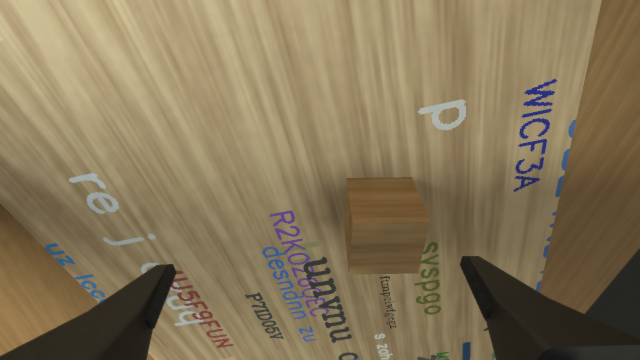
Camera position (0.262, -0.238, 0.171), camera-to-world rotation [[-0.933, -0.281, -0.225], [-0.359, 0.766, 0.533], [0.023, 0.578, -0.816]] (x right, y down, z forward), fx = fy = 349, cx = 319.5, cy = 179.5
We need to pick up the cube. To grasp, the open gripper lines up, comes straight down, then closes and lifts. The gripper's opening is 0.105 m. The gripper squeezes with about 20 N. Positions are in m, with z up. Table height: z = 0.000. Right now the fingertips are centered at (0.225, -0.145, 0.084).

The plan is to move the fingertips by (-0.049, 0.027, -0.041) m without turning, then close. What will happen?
The fingers miss it, and close on air.
